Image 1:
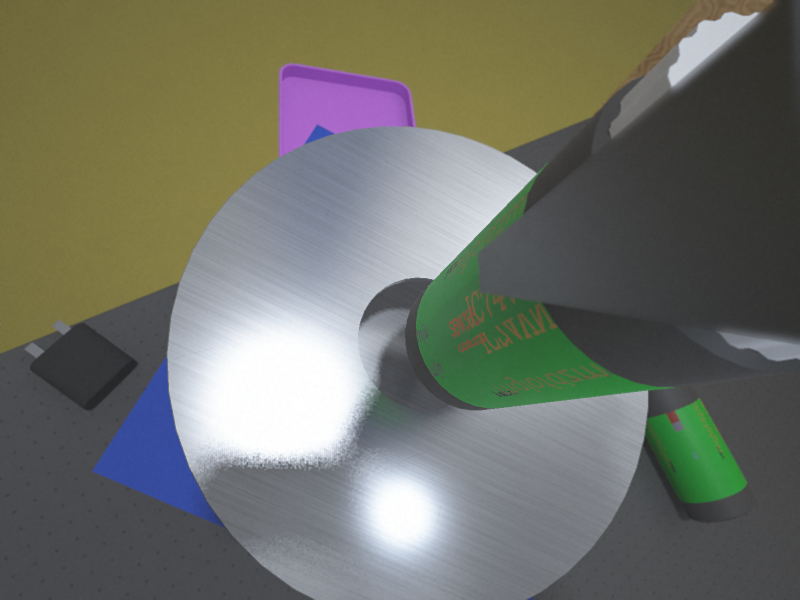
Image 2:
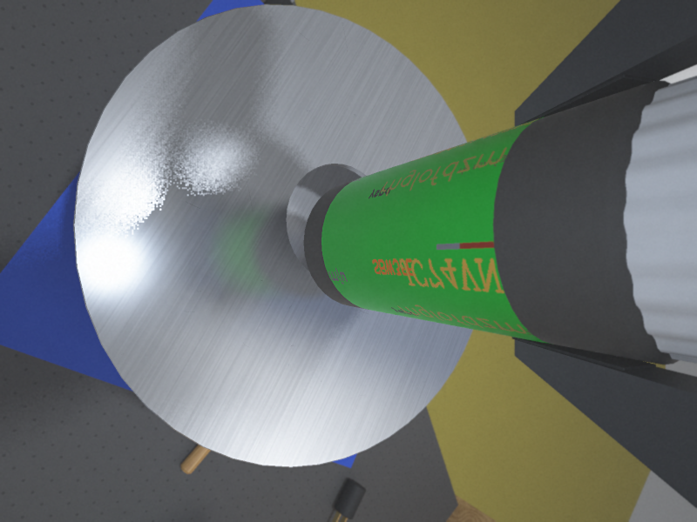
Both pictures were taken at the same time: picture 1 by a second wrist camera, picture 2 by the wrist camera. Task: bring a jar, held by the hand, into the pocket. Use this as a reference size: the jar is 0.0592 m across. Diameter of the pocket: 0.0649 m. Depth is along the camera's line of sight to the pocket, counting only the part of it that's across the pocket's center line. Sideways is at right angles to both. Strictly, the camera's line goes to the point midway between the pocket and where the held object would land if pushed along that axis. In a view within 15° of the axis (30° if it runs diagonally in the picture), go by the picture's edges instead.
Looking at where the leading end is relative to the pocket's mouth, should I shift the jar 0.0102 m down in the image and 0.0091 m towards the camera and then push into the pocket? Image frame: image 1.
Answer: No. That move goes the wrong way. Move the jar 0.0102 m up in the image and 0.0091 m towards the camera. Then guide it straight in.
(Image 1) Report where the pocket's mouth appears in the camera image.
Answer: (424, 341)
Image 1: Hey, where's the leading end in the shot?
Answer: (469, 340)
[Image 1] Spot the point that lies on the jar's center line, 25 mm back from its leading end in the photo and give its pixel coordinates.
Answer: (495, 327)
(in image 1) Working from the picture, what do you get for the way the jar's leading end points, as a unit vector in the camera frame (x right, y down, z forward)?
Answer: [-0.25, 0.28, 0.93]
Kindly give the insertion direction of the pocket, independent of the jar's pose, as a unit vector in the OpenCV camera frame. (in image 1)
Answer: [-0.24, 0.29, 0.93]
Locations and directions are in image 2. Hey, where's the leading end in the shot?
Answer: (357, 244)
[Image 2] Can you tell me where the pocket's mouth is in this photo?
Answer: (342, 223)
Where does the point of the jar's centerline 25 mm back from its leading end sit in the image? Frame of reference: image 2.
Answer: (390, 242)
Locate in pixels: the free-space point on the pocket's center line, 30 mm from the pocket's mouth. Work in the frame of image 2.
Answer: (374, 218)
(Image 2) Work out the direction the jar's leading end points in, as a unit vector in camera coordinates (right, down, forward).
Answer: [-0.53, 0.00, 0.85]
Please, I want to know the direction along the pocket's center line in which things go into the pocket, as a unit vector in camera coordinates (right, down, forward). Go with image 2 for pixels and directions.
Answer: [-0.53, 0.00, 0.85]
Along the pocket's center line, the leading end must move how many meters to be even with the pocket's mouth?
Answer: 0.0237 m
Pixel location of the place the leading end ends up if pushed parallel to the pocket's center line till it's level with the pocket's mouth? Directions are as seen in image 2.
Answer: (333, 246)
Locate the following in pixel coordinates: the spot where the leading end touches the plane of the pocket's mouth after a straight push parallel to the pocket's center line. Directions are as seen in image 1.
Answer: (450, 350)
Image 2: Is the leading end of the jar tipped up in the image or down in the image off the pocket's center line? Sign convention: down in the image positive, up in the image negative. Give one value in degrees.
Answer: 0
